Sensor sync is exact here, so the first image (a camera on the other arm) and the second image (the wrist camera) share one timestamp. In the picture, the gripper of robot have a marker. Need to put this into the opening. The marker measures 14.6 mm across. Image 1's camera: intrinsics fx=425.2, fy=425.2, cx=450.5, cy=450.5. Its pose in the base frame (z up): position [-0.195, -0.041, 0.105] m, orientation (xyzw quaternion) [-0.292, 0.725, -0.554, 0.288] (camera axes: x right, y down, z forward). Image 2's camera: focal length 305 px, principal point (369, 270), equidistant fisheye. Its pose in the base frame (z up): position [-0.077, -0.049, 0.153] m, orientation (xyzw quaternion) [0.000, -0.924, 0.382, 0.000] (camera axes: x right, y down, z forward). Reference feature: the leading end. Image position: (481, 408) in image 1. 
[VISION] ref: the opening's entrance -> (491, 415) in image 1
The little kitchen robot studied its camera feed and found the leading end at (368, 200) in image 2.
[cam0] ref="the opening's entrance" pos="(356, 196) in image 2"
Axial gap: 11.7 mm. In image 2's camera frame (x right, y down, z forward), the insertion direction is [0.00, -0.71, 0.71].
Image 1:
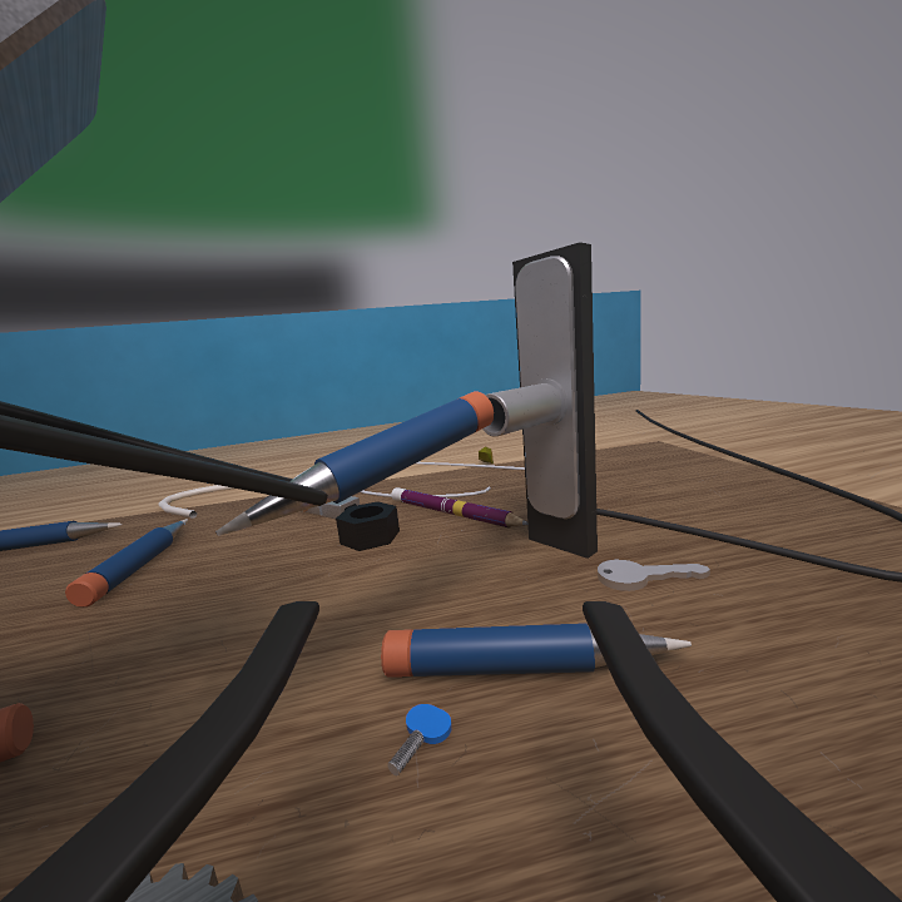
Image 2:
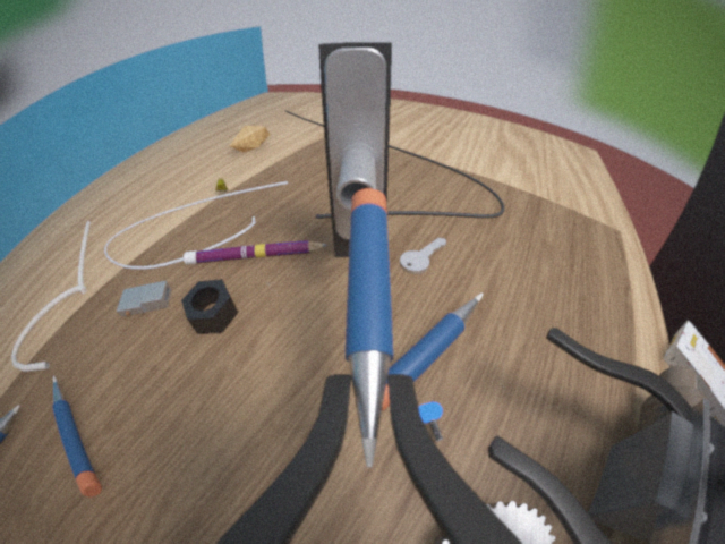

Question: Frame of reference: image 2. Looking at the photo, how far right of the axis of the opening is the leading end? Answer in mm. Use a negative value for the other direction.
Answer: 5.7
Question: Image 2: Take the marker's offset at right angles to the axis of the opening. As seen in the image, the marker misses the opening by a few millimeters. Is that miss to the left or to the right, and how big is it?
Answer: To the right, 5.7 mm
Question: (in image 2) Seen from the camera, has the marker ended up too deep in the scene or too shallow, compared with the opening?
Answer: Too shallow
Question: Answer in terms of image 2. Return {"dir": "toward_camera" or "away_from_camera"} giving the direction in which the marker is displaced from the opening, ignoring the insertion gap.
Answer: {"dir": "toward_camera"}
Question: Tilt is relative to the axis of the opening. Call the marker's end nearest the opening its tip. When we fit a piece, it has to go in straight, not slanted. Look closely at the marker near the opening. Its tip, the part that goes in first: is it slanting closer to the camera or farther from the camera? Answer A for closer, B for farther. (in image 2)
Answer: A
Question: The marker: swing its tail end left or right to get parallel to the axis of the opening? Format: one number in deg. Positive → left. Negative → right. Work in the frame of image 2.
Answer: 0
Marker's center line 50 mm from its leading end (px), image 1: (377, 457)
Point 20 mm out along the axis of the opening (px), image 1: (457, 423)
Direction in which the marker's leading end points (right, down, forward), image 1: [0.71, -0.38, 0.59]
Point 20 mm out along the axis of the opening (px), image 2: (354, 221)
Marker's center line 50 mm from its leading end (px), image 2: (369, 304)
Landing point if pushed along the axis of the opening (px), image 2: (368, 186)
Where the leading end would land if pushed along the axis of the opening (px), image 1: (501, 404)
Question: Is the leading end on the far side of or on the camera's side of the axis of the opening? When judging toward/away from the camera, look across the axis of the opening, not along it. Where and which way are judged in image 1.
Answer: Camera's side
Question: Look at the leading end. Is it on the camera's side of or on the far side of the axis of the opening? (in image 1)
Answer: Camera's side
